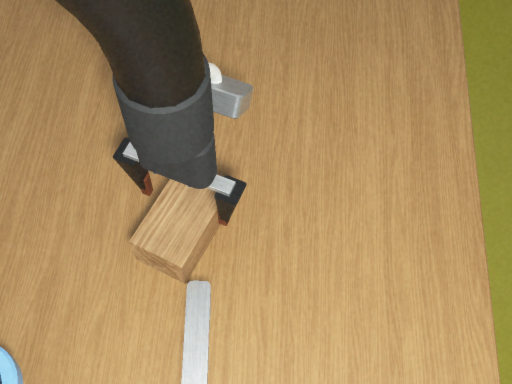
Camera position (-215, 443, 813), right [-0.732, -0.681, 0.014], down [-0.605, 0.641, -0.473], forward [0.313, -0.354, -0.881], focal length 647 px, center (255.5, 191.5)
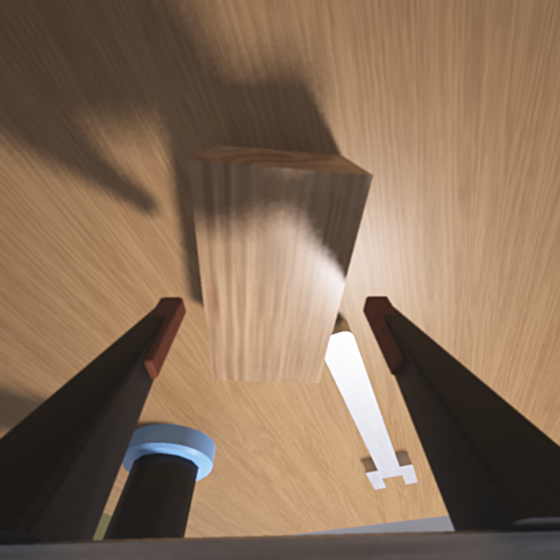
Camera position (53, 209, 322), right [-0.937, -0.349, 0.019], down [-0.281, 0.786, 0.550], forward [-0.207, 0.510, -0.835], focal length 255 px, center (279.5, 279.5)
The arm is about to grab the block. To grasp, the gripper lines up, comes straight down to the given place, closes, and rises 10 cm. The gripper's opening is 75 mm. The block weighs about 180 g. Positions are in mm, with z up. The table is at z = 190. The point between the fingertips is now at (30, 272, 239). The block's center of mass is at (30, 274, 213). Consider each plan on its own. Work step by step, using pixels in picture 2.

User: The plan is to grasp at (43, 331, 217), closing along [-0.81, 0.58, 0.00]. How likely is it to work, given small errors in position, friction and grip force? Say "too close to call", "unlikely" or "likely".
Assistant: Open fingertips: (173, 308) and (258, 379)
Their height above the table: 27 mm
Way in: clear.
The fingers overlap it by 19 mm from their tips.
They meet a corner or a slope.
That's too steep for friction to hold.
Answer: unlikely

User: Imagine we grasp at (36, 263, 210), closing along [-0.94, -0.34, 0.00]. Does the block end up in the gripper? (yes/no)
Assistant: Open fingertips: (192, 251) and (345, 251)
Their height above the table: 20 mm
Way in: clear.
The fingers overlap it by 25 mm from their tips.
Width at the pads: 59 mm
Once gripped, the pads press on it head-on.
Weight: about 180 g
Center of mass: (272, 275), 13 mm horizontally from the middle of where it's gripped
The pads can hold that.
Answer: yes

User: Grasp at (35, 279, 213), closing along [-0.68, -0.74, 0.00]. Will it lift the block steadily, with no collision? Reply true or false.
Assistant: Open fingertips: (200, 306) and (328, 249)
Their height above the table: 23 mm
Way in: a finger hits the block at (337, 266).
Answer: false
